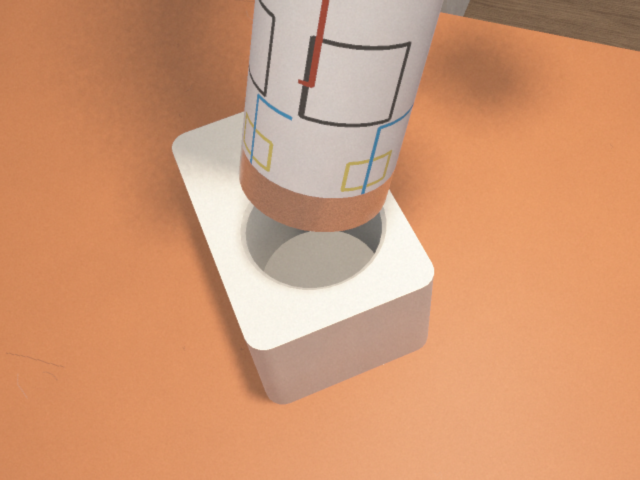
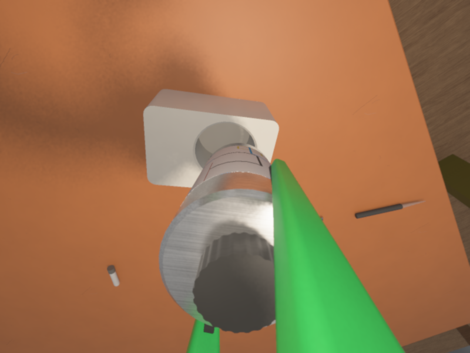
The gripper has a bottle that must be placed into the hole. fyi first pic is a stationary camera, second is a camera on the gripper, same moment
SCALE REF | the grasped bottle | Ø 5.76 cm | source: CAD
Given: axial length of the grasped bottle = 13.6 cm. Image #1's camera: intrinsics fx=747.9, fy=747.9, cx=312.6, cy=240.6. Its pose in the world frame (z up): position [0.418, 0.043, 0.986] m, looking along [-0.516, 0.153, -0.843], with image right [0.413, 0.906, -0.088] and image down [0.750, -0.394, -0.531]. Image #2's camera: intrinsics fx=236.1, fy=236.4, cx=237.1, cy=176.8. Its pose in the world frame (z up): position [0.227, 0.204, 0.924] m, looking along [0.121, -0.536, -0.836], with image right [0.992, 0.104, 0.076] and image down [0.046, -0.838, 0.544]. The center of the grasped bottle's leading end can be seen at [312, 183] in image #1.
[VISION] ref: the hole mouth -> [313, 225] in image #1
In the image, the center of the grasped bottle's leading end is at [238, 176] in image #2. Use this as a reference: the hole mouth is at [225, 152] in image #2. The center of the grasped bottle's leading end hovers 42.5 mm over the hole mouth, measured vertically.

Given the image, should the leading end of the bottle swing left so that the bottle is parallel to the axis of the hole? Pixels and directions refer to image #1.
no

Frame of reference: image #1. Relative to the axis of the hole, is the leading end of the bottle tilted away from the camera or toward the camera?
toward

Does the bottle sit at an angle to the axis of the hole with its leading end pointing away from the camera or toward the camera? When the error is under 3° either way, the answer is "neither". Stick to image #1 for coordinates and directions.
toward

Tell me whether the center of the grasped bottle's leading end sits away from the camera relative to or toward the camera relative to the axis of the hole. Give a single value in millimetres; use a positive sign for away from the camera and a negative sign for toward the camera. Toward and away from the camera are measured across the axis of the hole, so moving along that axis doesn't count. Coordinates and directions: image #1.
-8.9

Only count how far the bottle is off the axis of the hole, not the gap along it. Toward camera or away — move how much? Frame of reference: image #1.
8.9 mm away from the camera.
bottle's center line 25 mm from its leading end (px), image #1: [322, 131]
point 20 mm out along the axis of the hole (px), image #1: [308, 199]
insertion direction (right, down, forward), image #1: [0.09, 0.53, 0.84]
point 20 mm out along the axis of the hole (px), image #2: [226, 162]
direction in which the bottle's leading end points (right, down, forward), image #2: [0.00, -0.26, 0.96]
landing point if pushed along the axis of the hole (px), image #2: [234, 153]
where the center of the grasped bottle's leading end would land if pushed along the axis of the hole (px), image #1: [321, 241]

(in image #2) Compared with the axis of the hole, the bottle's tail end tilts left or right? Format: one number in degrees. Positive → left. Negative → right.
3

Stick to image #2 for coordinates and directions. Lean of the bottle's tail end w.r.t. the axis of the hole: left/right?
left

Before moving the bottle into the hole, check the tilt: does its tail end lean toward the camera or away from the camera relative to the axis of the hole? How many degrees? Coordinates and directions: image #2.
18° toward

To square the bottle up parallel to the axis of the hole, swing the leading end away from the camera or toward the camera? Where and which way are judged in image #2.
toward
